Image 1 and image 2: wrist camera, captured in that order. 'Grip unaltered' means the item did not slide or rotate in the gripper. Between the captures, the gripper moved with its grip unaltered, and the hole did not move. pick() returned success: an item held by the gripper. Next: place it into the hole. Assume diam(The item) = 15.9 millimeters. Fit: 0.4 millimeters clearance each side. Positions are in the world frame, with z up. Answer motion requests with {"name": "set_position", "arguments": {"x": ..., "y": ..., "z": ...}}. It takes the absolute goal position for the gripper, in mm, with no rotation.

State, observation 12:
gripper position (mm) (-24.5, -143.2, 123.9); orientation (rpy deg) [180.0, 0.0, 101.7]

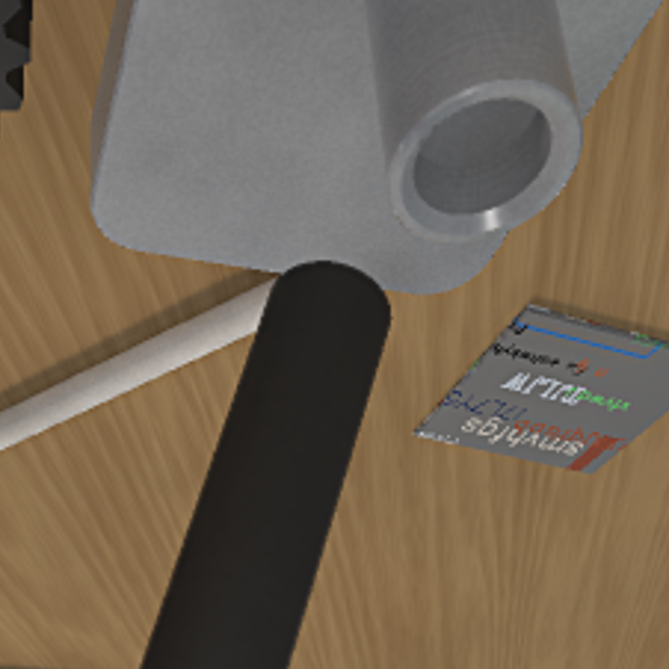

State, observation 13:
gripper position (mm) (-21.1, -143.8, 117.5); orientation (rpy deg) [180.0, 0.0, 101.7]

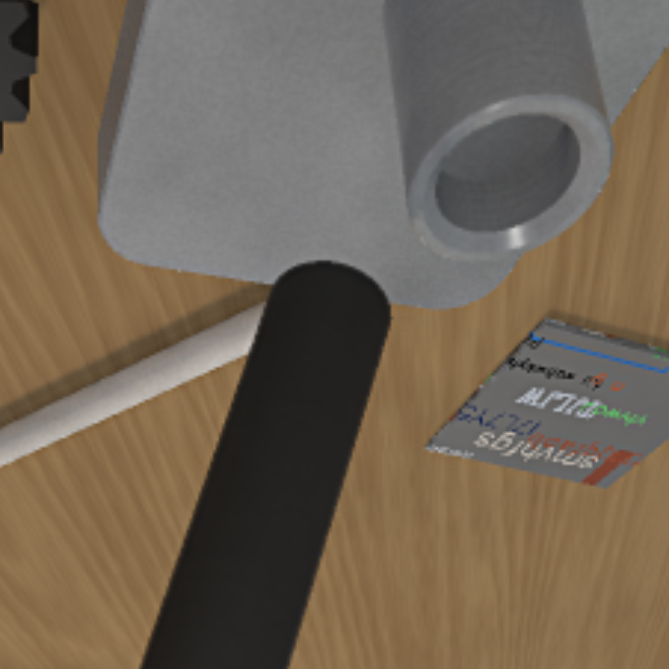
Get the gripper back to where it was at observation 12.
{"name": "set_position", "arguments": {"x": -24.5, "y": -143.2, "z": 123.9}}
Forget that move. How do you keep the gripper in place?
{"name": "set_position", "arguments": {"x": -21.1, "y": -143.8, "z": 117.5}}
